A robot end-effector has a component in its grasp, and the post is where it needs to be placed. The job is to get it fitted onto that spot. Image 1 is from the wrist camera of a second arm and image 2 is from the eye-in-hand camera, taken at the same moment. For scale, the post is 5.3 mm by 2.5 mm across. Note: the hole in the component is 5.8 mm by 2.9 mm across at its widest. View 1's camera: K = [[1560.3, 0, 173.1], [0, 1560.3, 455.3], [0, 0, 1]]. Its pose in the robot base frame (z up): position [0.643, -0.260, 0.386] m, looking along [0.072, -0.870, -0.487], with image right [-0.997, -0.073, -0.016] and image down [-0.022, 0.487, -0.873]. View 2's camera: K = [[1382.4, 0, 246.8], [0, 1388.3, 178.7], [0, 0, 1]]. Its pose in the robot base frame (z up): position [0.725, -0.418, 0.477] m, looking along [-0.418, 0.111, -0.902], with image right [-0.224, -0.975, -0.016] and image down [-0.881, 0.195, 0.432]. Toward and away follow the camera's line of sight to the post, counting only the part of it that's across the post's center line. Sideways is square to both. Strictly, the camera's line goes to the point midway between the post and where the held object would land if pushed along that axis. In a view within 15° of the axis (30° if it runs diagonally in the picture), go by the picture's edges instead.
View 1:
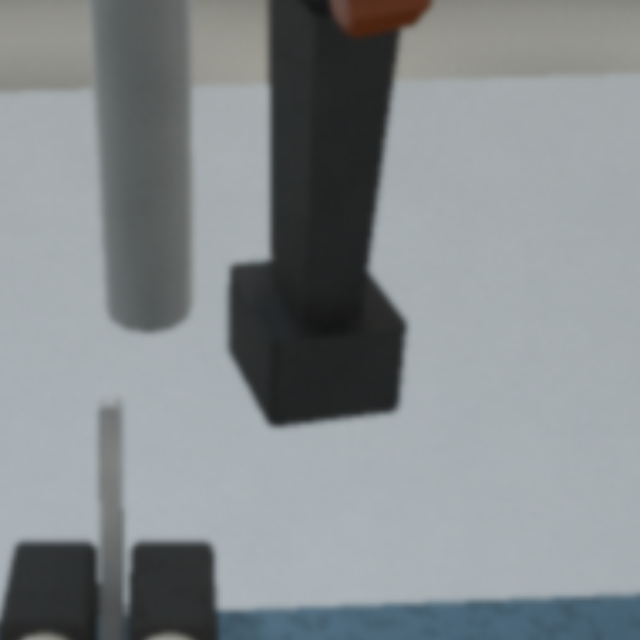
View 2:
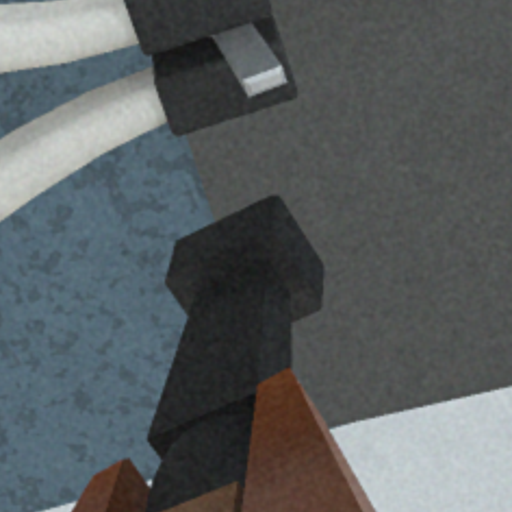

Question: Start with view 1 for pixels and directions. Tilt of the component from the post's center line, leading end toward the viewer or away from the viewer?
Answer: Away
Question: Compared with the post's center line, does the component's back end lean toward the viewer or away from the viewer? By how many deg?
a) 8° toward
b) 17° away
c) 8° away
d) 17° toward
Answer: d
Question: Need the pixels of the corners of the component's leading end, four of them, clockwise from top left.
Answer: (224, 347), (347, 332), (402, 413), (269, 431)
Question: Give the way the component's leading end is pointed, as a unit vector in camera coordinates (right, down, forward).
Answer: [0.00, 0.83, 0.56]
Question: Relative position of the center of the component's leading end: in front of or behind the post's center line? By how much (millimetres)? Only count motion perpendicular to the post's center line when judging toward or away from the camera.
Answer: 9.0 mm in front
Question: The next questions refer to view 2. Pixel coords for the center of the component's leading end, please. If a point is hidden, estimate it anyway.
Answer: (249, 255)
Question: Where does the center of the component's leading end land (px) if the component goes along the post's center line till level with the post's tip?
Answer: (242, 240)
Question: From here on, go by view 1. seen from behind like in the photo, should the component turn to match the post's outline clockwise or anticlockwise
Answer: clockwise
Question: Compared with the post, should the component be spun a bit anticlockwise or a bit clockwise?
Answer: clockwise
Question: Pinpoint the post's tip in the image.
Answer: (110, 400)
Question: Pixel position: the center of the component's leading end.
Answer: (310, 379)
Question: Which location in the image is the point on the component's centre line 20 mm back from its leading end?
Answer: (321, 189)
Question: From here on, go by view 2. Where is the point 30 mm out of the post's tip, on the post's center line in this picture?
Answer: (323, 171)
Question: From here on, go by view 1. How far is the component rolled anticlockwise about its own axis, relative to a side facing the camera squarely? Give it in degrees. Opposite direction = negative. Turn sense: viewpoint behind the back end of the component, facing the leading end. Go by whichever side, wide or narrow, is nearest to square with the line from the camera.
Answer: 19
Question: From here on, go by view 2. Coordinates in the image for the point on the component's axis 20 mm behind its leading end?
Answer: (235, 342)
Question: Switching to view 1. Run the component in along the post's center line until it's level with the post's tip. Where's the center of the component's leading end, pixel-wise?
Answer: (309, 425)
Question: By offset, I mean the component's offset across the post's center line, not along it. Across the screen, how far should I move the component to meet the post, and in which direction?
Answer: 20.2 mm to the left
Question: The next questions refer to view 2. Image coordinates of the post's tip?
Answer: (266, 82)
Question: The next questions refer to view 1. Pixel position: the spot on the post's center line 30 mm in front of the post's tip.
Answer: (106, 106)
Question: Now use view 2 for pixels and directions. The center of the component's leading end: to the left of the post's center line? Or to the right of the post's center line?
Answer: Left
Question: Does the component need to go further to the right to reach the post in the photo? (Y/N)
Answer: Y
